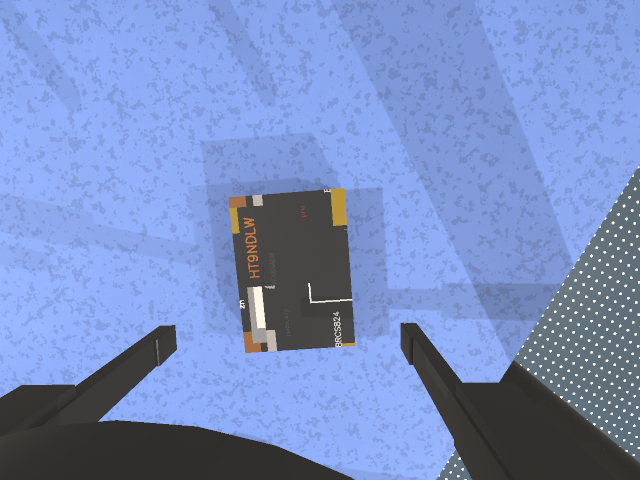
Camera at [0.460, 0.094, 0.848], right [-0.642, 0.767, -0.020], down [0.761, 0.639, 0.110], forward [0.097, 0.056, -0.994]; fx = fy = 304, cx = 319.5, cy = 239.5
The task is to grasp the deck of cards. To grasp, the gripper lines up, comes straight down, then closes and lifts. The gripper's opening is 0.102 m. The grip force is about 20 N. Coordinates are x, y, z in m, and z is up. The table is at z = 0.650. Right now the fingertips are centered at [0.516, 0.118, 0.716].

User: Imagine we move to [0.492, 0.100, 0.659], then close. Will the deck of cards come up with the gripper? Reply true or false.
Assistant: true

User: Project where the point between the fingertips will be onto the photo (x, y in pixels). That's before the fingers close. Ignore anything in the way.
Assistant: [300, 251]

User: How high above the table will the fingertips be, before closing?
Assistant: 0.009 m
